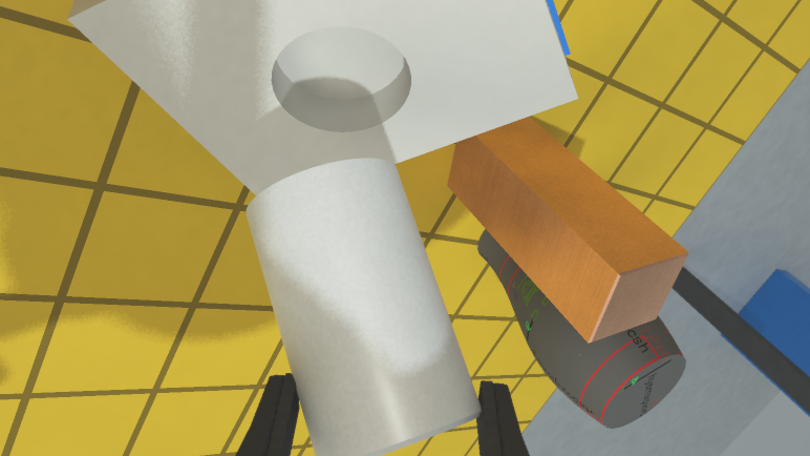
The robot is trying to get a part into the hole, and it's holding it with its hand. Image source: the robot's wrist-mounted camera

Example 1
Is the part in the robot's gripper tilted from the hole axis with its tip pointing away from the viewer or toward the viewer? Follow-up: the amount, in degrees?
toward, 19°
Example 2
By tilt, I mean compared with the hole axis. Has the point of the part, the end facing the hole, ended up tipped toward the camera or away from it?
Toward the camera
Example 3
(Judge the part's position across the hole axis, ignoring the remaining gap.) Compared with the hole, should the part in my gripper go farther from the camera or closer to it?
It should go closer to the camera.
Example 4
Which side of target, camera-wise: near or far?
Far.
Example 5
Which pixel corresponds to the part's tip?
(323, 194)
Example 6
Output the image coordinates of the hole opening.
(342, 83)
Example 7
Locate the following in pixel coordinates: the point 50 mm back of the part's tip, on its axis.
(398, 429)
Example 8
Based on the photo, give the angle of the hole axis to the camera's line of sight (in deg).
42°
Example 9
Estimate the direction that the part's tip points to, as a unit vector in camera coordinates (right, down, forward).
[-0.33, -0.91, 0.25]
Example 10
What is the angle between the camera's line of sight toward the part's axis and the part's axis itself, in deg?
71°
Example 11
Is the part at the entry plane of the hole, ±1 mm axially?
no
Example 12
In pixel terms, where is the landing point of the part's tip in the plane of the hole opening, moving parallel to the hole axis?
(324, 87)
